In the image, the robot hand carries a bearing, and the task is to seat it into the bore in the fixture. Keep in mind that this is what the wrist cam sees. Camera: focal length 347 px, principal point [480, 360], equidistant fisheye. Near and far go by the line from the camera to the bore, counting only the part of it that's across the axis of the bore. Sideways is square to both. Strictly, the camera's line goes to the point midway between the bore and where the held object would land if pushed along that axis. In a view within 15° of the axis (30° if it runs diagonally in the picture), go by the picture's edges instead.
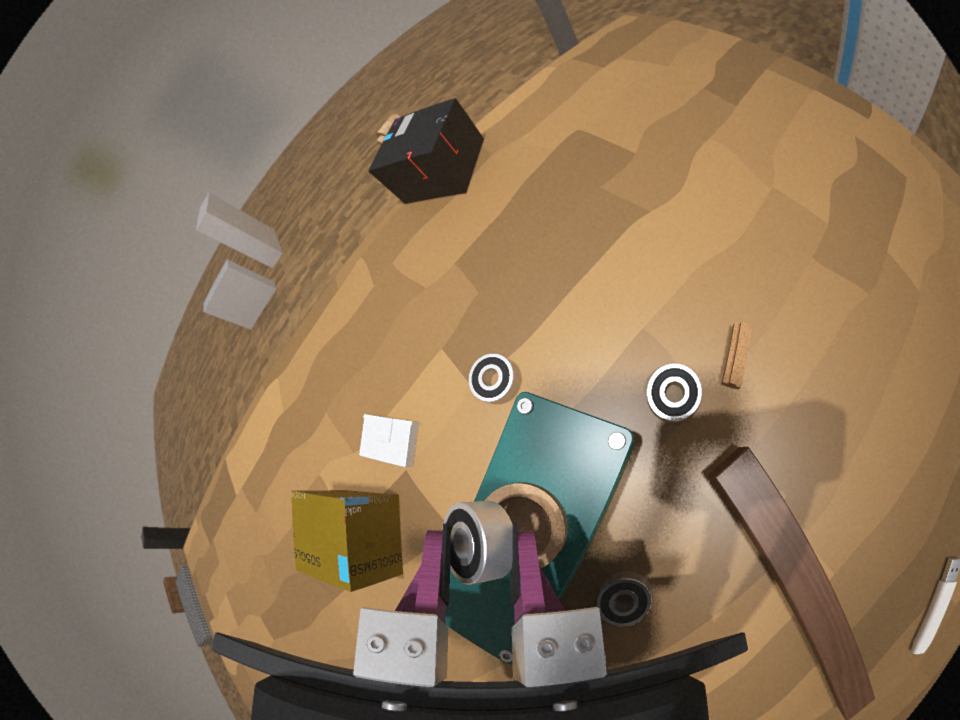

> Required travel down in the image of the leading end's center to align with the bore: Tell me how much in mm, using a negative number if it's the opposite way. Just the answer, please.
1.1
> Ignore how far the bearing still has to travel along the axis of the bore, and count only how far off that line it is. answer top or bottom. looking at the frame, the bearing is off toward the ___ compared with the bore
top
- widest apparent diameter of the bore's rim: 65 px
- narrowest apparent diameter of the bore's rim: 61 px
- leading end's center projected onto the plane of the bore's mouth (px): [524, 522]
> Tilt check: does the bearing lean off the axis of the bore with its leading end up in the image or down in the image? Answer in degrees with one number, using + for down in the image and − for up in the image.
15.7
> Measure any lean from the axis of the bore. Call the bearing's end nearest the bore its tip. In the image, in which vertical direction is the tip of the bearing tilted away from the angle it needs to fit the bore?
Down
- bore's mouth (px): [518, 528]
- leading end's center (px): [490, 540]
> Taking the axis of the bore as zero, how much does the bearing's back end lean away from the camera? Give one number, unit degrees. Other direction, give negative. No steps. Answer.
26.2
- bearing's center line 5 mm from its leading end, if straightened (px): [482, 543]
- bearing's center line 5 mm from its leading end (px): [475, 541]
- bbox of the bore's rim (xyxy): [488, 496, 551, 559]
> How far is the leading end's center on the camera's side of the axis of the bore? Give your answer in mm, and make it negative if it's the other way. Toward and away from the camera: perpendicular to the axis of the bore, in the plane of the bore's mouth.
3.0
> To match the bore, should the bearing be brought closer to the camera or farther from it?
Farther
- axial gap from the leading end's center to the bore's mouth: 28.6 mm
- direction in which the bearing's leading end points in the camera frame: [0.84, 0.16, 0.52]
